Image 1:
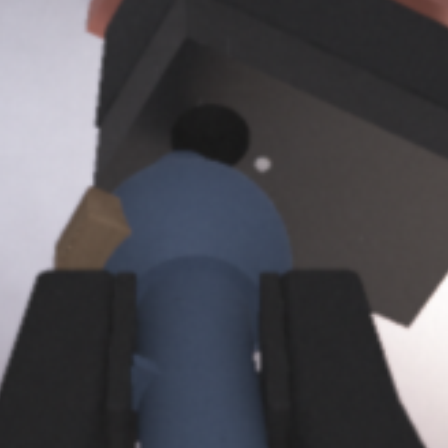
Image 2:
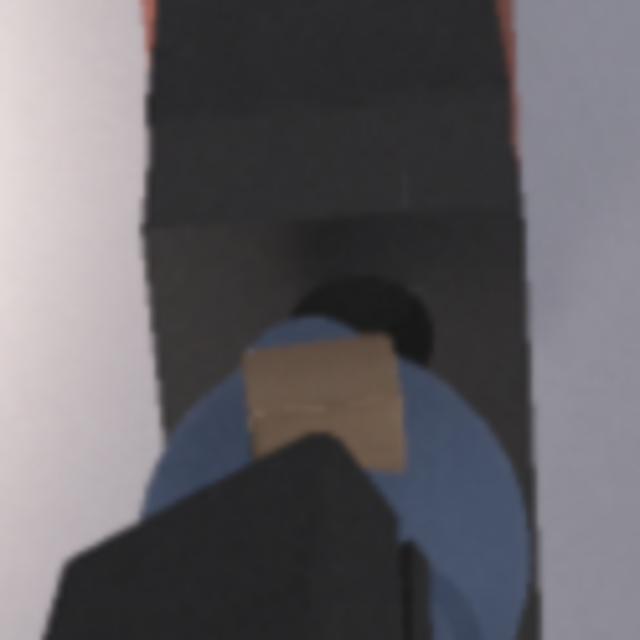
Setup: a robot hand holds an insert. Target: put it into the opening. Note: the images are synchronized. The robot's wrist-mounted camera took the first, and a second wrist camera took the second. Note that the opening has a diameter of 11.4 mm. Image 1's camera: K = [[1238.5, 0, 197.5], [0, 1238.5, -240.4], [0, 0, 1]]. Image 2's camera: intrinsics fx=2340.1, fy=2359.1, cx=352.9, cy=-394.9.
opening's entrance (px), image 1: (210, 138)
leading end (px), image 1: (182, 182)
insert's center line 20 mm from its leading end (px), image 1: (189, 277)
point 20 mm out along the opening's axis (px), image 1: (214, 234)
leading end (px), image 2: (306, 373)
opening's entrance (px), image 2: (359, 340)
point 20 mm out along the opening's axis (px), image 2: (368, 530)
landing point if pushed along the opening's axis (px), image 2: (305, 316)
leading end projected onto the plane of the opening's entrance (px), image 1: (181, 152)
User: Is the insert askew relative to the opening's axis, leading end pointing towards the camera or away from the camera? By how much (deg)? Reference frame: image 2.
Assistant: 0°
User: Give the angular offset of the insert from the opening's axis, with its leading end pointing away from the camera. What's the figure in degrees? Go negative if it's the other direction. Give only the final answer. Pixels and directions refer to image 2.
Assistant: 0
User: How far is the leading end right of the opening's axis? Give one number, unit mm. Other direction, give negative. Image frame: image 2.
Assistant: -3.9
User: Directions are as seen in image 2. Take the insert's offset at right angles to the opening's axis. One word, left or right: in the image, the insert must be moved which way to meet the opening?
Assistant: right
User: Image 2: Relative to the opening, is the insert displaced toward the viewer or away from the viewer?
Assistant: Toward the viewer
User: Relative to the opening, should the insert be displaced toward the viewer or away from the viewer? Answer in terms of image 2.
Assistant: Away from the viewer
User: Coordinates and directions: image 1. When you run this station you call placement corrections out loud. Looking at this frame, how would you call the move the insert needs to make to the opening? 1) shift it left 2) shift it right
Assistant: 2
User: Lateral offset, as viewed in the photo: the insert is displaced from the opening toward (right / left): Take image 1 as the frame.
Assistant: Left
